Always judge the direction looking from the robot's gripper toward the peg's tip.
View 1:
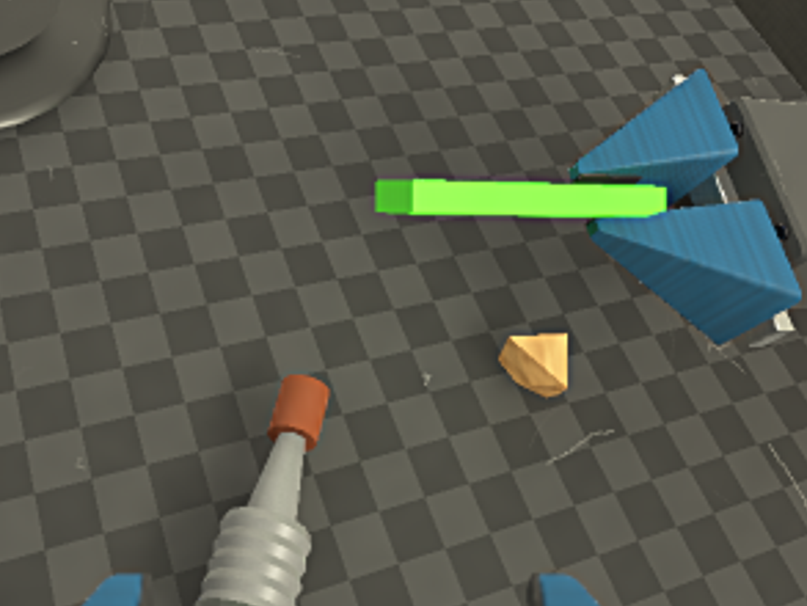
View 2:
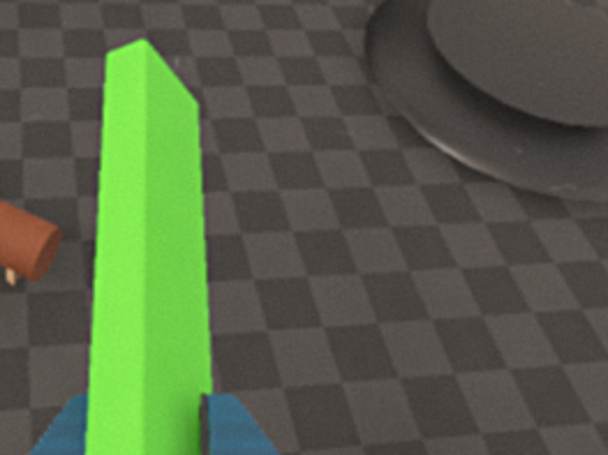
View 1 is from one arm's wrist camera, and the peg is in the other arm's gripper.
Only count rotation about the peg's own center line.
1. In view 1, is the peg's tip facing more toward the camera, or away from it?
toward

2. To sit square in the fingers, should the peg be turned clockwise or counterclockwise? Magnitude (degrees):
29 deg clockwise

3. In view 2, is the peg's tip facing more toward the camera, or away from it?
away

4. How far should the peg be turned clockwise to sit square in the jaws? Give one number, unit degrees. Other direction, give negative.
29
